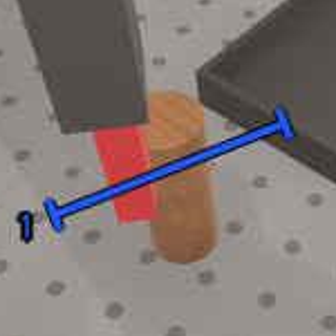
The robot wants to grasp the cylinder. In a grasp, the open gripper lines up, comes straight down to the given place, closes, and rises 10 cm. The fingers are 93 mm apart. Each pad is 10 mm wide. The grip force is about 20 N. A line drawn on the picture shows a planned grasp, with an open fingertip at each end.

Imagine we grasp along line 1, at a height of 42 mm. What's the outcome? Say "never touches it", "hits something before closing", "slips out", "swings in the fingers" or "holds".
holds
